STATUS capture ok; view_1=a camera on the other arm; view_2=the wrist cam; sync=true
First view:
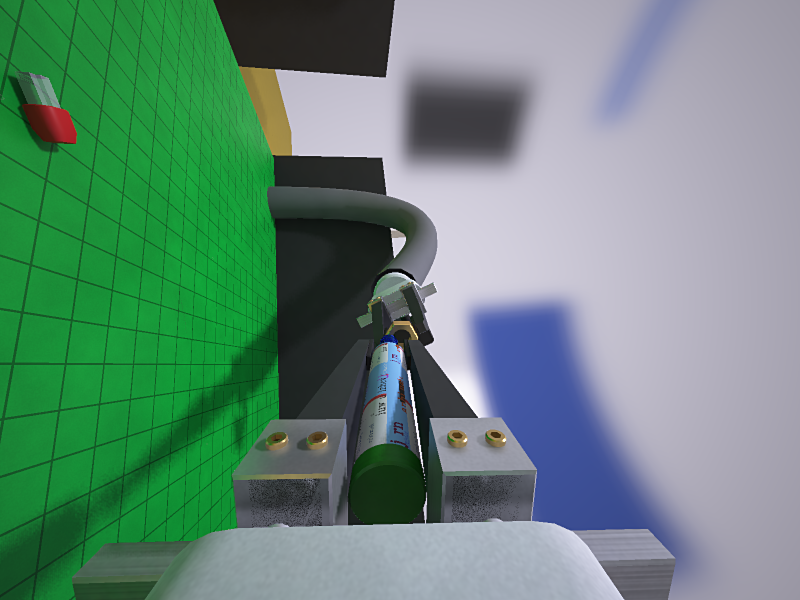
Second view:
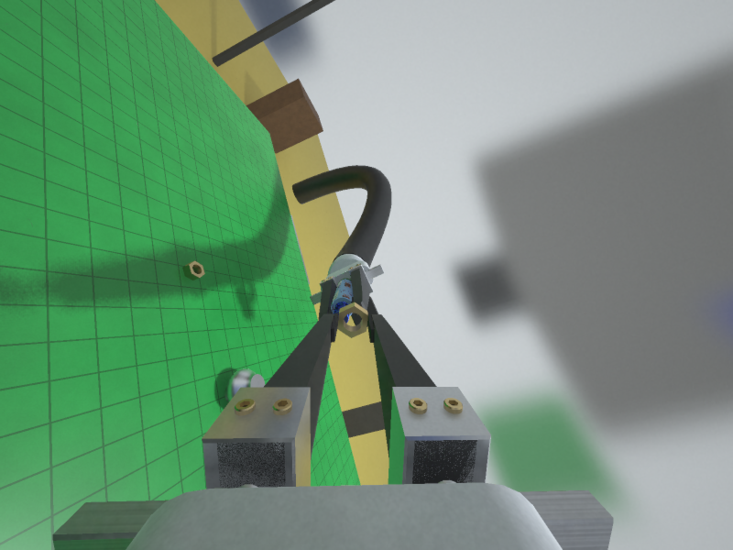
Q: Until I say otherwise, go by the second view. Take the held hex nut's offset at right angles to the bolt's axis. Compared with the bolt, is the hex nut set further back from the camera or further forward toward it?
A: Further forward
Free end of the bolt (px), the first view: [388, 342]
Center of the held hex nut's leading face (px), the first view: [401, 338]
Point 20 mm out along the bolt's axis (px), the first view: [388, 334]
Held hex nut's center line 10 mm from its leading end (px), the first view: [401, 334]
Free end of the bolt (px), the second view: [340, 318]
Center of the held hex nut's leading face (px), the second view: [352, 317]
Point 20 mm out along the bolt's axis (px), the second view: [338, 329]
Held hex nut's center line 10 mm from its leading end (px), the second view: [352, 322]
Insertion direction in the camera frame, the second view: [-0.05, -0.15, 0.99]
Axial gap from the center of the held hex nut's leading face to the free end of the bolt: 2.6 mm
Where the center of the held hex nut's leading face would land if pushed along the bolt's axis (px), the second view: [352, 316]
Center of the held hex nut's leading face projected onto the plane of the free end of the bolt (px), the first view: [402, 339]
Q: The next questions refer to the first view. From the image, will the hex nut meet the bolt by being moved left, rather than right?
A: Yes
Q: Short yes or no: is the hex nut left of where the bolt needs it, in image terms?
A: No
